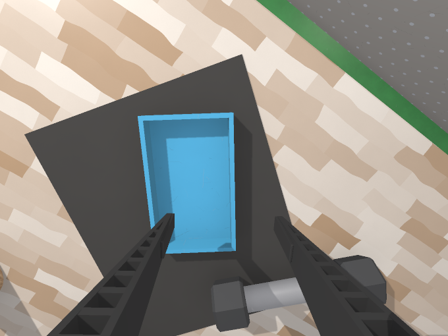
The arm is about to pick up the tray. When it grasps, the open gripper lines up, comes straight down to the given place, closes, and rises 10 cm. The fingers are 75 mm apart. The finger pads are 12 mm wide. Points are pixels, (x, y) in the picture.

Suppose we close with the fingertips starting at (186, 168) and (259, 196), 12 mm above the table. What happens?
It's held firmly, and lifts cleanly.
